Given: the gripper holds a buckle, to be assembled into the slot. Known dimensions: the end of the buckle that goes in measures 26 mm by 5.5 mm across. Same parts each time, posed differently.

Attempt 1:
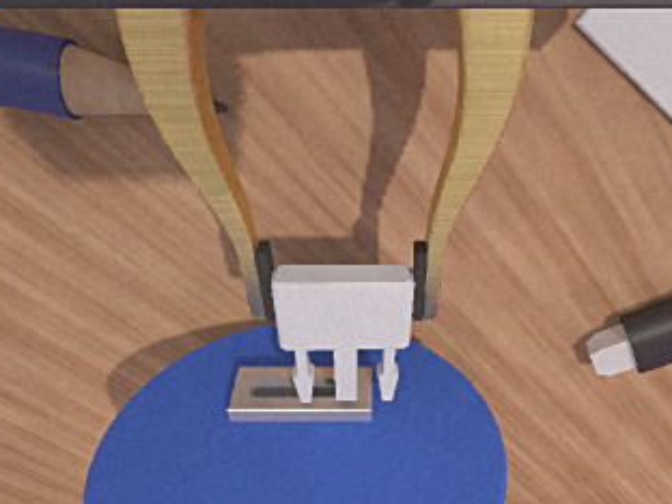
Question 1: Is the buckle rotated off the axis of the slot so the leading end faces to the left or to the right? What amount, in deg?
2° left

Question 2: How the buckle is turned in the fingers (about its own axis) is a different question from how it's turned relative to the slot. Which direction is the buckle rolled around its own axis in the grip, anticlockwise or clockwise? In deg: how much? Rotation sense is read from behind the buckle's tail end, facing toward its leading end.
3° anticlockwise

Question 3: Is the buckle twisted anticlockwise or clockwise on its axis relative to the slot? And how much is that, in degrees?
3° anticlockwise

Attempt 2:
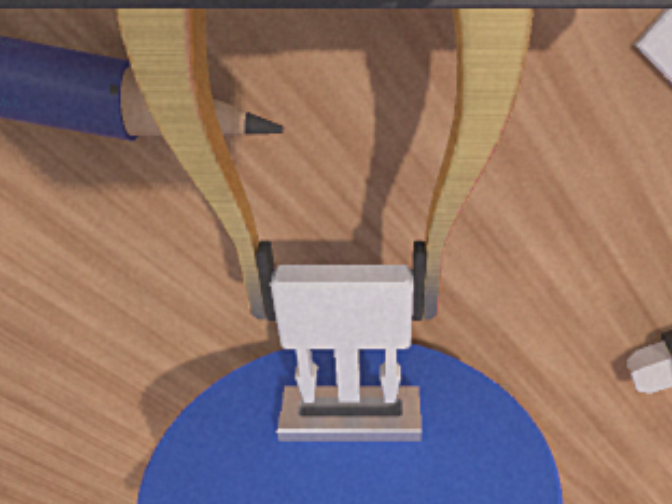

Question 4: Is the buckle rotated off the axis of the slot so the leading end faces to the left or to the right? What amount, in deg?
0°

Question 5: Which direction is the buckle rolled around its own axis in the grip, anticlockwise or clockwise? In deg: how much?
0°

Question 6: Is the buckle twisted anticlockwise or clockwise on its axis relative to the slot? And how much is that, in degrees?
0°

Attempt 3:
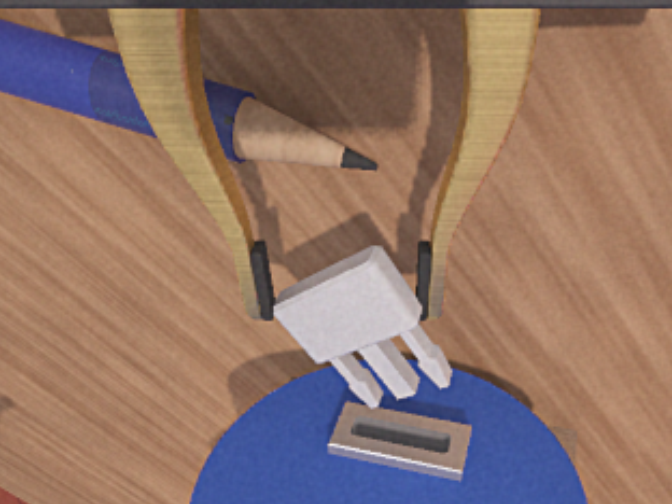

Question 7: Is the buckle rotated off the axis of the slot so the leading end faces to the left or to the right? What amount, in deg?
33° right

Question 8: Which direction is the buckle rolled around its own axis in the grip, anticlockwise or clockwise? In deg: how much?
17° clockwise

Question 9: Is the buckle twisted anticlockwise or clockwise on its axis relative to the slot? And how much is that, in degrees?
1° anticlockwise

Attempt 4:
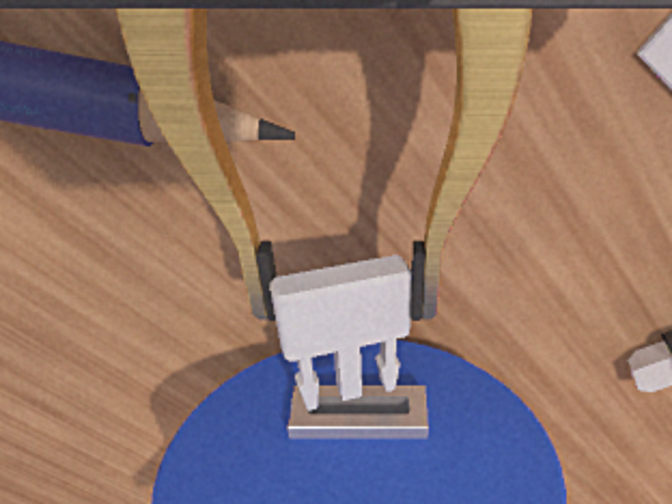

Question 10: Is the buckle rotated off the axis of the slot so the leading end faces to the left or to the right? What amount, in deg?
0°

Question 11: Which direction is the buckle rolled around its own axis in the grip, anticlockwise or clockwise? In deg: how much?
18° anticlockwise

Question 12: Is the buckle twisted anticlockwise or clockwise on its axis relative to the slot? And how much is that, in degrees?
18° anticlockwise

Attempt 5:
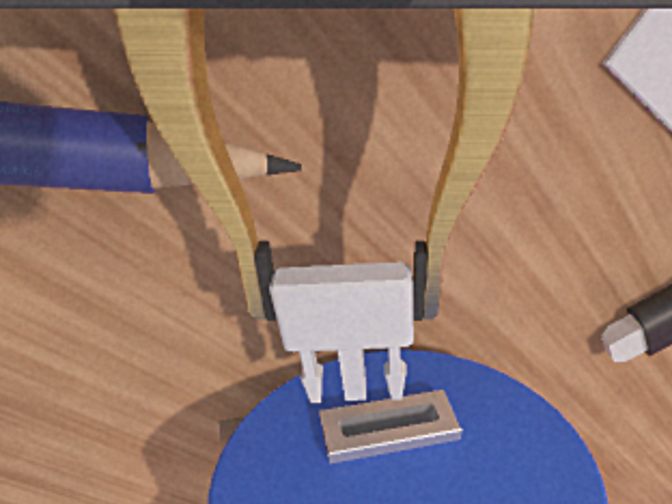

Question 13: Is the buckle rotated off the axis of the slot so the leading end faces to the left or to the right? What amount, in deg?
3° right

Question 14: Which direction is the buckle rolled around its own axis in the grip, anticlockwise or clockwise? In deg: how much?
0°

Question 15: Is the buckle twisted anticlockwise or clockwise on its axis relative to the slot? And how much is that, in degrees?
13° clockwise
